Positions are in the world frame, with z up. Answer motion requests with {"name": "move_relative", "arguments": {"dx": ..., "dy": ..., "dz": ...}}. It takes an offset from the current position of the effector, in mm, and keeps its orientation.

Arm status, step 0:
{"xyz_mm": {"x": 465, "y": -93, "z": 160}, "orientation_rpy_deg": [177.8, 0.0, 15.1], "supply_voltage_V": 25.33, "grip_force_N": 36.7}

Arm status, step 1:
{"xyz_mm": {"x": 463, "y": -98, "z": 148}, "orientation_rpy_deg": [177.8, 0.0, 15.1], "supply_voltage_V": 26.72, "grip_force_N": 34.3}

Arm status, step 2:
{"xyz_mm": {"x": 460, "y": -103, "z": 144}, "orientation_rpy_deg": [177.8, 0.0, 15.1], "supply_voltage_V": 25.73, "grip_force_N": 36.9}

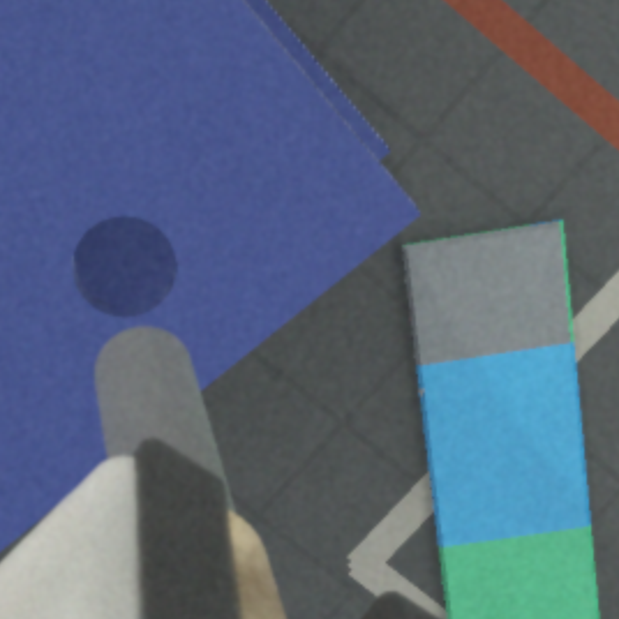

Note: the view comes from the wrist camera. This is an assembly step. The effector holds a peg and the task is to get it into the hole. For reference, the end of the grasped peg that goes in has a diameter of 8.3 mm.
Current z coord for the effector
144 mm
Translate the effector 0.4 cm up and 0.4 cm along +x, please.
{"name": "move_relative", "arguments": {"dx": 4, "dy": 0, "dz": 4}}
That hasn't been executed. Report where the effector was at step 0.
{"x": 465, "y": -93, "z": 160}
